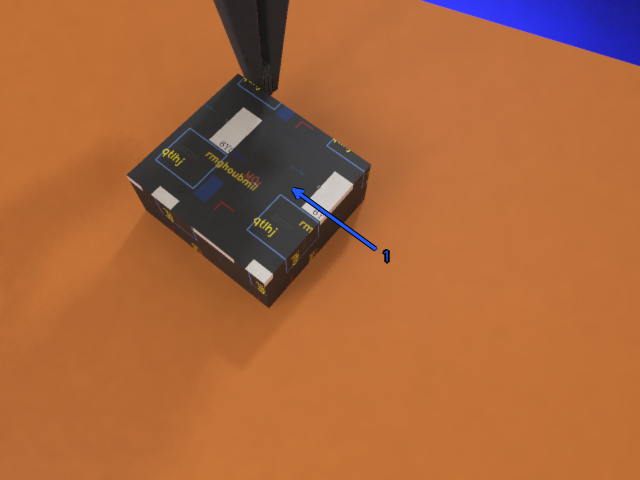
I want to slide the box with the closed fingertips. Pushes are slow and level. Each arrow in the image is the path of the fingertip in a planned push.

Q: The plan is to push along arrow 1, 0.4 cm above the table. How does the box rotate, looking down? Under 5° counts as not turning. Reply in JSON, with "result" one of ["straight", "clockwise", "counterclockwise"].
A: {"result": "counterclockwise"}
